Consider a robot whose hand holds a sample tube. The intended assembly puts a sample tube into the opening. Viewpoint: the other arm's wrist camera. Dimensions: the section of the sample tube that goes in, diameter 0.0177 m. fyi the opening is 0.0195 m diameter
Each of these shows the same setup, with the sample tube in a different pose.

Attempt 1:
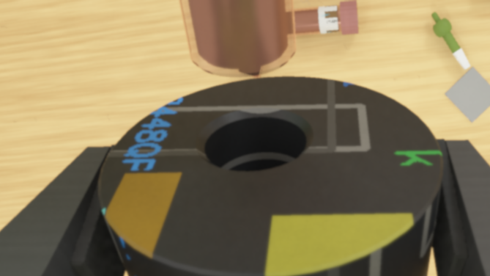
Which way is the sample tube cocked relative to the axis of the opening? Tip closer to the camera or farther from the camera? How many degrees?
0°

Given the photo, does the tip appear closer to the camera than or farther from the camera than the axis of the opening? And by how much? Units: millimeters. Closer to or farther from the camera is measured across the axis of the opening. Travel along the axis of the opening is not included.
0 mm

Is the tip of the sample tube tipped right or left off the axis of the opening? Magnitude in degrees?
0°

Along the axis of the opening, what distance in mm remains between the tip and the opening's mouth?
16 mm

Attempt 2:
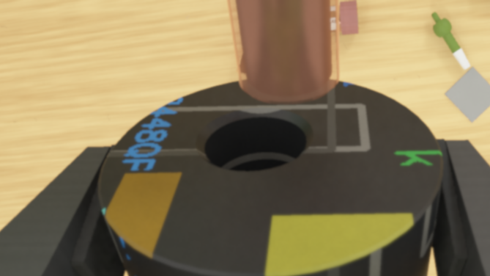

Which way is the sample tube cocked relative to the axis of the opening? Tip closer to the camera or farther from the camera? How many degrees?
0°

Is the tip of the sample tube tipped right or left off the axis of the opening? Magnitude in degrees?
0°

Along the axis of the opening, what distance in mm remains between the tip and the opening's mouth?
11 mm

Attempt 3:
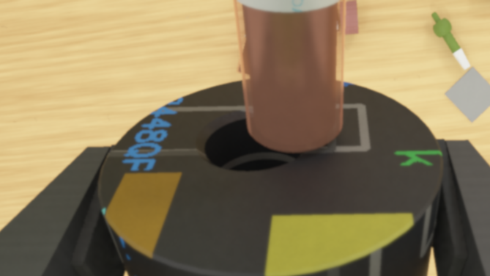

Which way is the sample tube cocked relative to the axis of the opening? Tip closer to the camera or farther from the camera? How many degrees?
2° farther

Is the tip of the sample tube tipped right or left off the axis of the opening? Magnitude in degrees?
1° left

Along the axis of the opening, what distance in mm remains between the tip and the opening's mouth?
1 mm
